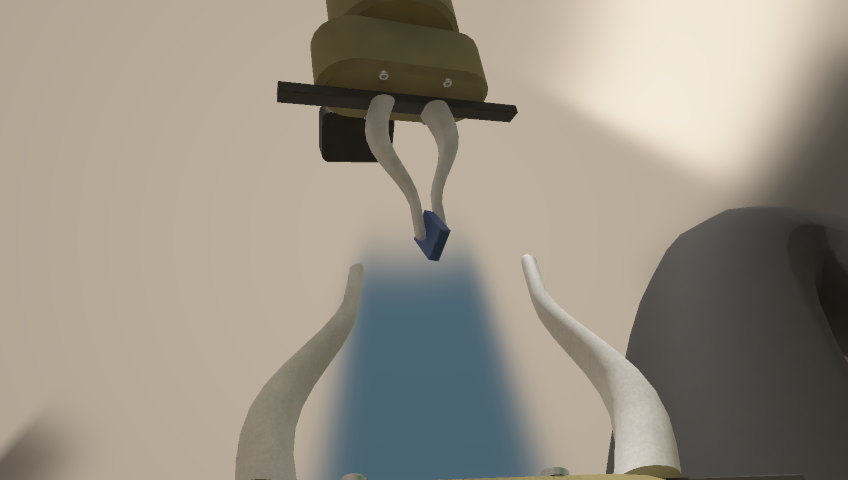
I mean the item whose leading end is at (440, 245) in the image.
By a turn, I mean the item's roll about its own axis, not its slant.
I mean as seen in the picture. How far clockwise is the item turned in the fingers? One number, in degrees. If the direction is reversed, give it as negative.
11
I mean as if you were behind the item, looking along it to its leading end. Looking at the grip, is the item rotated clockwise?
No
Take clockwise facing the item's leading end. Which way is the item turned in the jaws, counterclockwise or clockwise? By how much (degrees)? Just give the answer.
Clockwise, 11°
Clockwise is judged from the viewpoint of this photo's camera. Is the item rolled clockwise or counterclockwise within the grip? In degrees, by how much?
Clockwise, 11°
